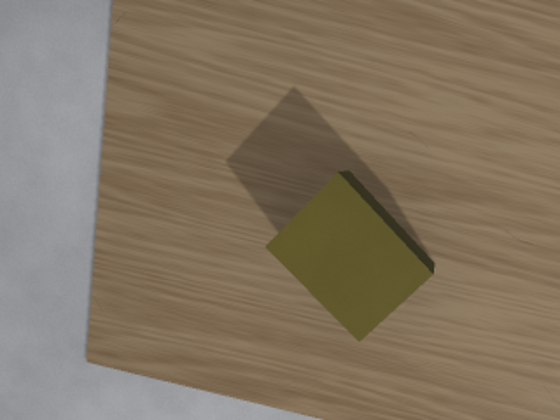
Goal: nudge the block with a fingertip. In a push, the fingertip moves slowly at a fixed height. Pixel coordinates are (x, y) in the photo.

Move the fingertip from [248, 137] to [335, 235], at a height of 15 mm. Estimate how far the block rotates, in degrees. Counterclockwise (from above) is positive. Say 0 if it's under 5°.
0
